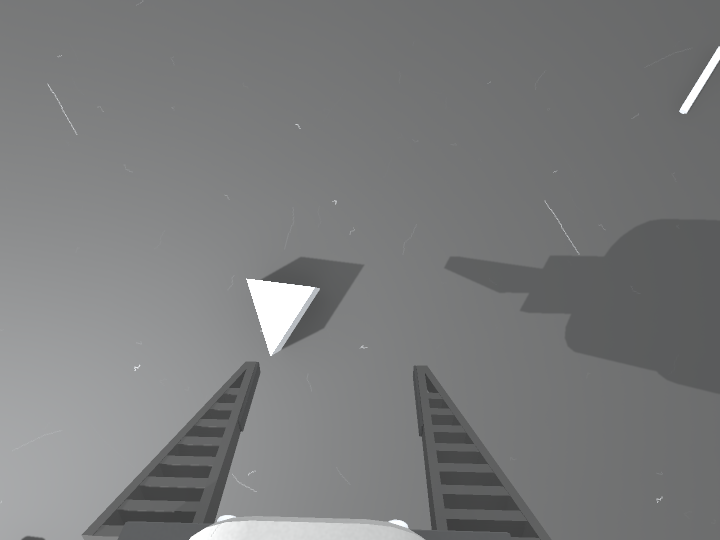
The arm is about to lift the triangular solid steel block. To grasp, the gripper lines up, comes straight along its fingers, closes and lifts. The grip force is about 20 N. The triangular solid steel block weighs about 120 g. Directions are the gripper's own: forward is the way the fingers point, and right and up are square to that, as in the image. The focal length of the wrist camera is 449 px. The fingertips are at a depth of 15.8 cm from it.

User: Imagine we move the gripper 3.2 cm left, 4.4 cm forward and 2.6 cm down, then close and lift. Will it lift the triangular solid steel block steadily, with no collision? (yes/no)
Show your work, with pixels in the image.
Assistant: Open fingertips: (218, 341) and (333, 344)
Their height above the table: 3.5 cm
Way in: clear.
Between the pads: nothing. They close 1.0 cm short of it.
Answer: no

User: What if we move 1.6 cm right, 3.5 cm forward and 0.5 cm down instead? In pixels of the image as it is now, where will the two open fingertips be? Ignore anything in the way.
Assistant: (317, 319) and (444, 322)

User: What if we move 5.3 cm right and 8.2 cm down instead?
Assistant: (398, 505) and (519, 508)

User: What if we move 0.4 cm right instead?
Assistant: (269, 367) and (423, 370)

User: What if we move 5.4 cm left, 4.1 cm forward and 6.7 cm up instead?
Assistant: (111, 141) and (263, 144)

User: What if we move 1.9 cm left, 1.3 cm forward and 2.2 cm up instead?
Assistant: (207, 294) and (361, 297)

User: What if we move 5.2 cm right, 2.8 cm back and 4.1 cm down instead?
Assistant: (405, 517) and (562, 521)

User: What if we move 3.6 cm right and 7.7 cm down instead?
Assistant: (360, 498) and (483, 502)

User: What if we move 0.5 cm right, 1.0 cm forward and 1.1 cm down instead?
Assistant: (280, 370) and (421, 374)
